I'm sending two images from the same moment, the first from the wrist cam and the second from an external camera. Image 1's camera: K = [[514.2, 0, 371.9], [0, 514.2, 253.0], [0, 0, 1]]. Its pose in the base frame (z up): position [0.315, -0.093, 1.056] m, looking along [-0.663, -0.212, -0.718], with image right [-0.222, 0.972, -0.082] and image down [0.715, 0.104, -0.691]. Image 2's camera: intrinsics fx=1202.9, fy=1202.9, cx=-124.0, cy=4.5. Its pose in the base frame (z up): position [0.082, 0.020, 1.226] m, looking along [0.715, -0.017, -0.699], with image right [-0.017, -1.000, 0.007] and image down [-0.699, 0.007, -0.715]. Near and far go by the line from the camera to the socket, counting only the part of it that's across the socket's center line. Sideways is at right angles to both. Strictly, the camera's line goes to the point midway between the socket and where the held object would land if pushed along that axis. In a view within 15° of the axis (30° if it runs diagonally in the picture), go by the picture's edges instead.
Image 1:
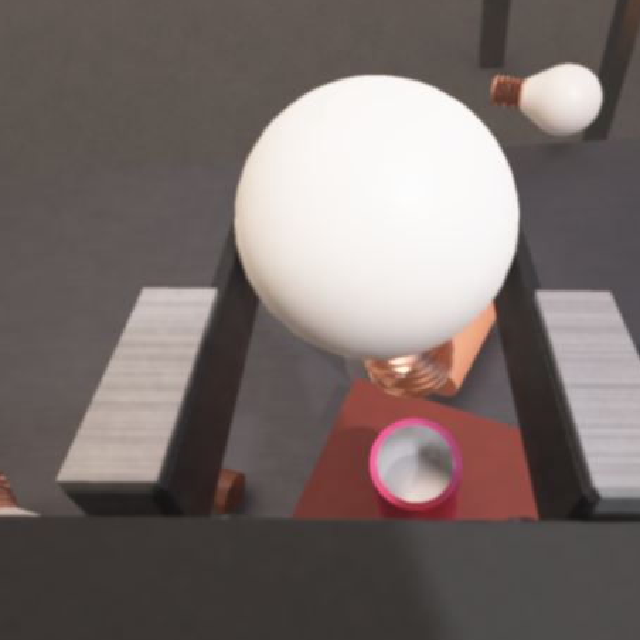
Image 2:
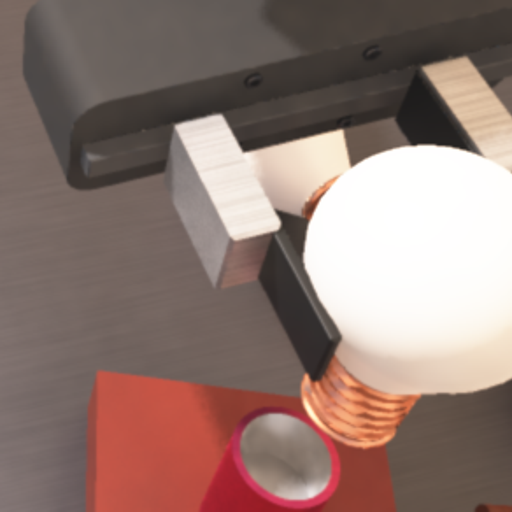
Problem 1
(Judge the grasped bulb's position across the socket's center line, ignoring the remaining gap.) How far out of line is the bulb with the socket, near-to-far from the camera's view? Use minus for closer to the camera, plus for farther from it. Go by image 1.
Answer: +9.8 mm
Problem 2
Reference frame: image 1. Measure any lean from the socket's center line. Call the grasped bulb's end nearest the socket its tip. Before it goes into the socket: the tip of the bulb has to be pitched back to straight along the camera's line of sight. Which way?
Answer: Toward the lens
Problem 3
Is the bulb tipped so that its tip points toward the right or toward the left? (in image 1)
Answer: Its tip points toward the right.
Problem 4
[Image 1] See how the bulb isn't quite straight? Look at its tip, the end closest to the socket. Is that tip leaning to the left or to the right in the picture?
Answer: Right
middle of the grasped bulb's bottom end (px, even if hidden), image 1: (410, 359)
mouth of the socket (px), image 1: (415, 461)
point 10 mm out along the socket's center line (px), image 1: (414, 449)
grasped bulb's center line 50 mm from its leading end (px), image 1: (383, 249)
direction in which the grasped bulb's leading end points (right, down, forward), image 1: [0.18, 0.64, 0.75]
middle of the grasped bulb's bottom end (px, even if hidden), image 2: (347, 405)
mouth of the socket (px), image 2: (285, 455)
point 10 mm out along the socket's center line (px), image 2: (293, 440)
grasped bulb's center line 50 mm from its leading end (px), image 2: (417, 290)
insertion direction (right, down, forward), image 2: [-0.01, 0.72, 0.70]
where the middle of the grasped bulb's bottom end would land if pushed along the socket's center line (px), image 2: (300, 487)
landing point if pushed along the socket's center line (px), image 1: (414, 434)
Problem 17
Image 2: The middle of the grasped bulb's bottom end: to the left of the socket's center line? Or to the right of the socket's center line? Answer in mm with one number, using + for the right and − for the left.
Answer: 7.5
